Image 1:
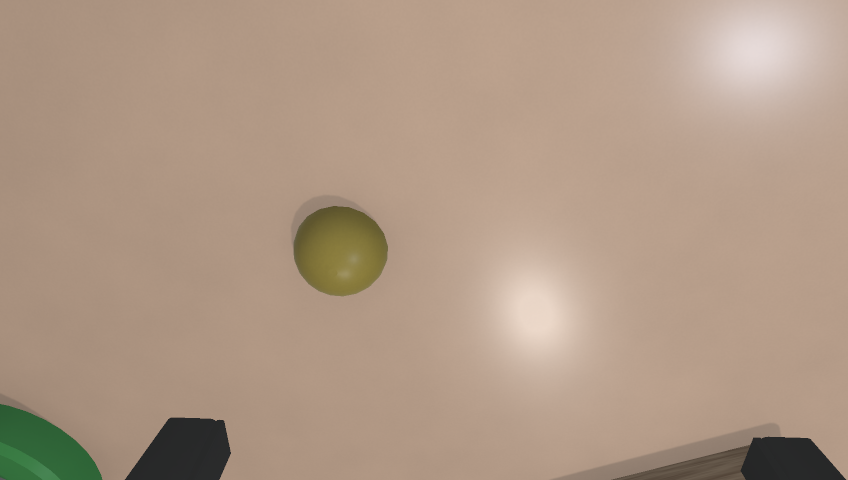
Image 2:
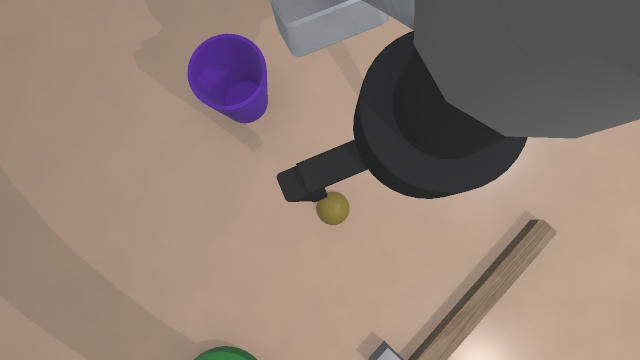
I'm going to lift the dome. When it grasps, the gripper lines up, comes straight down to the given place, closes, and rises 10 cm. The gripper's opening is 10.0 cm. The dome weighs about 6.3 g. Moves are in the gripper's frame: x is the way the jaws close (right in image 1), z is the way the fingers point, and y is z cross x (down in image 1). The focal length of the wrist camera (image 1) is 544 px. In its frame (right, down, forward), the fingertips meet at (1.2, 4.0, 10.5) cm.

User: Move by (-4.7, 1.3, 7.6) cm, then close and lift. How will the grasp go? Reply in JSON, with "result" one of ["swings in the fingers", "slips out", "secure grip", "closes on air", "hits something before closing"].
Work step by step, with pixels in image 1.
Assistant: Open fingertips: (174, 282) and (474, 290)
Their height above the table: 2.3 cm
Way in: clear.
Between the pads: nothing. They close 0.5 cm short of it.
Answer: {"result": "closes on air"}

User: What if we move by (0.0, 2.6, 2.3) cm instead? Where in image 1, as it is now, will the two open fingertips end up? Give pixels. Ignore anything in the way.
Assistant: (275, 438) and (671, 451)

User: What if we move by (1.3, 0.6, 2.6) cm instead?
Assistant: (323, 371) and (741, 384)
